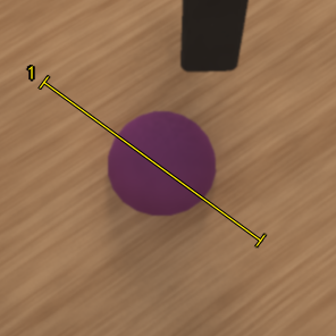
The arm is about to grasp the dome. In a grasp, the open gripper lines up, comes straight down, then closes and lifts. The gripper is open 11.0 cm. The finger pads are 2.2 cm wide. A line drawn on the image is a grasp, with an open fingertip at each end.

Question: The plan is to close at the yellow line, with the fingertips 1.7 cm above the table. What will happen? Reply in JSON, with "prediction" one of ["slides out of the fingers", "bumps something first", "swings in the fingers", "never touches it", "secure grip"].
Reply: {"prediction": "slides out of the fingers"}
